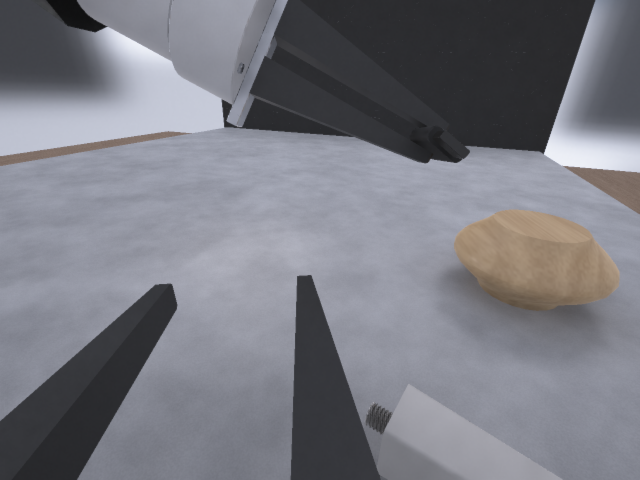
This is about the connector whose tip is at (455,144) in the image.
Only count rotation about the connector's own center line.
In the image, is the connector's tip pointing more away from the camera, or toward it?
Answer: Toward
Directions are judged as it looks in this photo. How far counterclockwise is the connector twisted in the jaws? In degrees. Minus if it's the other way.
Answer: -10
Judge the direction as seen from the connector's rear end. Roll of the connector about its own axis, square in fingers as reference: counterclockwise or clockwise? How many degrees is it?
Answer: 10° counterclockwise
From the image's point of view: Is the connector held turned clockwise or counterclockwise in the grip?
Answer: Clockwise
